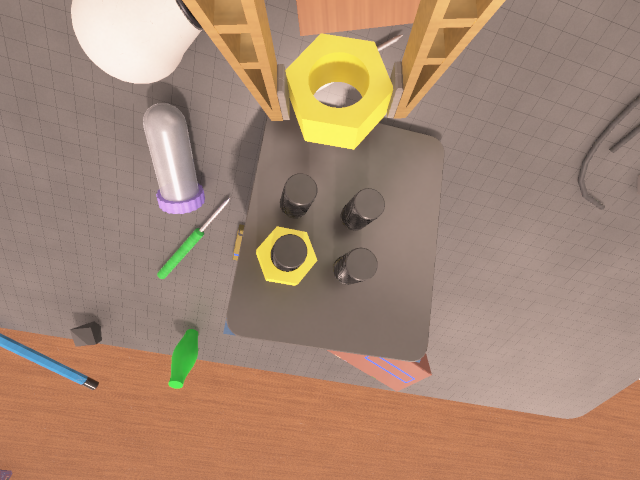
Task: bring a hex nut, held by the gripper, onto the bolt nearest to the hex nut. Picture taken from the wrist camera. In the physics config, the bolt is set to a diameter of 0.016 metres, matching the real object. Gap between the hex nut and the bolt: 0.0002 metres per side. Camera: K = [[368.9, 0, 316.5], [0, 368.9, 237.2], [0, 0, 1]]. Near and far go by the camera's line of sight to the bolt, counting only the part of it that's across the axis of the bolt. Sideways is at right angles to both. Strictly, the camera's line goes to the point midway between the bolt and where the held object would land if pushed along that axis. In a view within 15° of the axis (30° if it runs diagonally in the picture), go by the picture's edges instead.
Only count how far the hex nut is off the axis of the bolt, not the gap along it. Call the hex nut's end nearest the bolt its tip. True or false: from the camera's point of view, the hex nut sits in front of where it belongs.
False
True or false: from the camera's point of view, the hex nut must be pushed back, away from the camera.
False
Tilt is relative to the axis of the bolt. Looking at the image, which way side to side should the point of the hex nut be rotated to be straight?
Left
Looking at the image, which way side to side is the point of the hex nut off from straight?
Right
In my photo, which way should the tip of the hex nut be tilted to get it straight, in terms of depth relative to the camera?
Toward the camera
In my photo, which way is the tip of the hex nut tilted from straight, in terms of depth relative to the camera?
Away from the camera
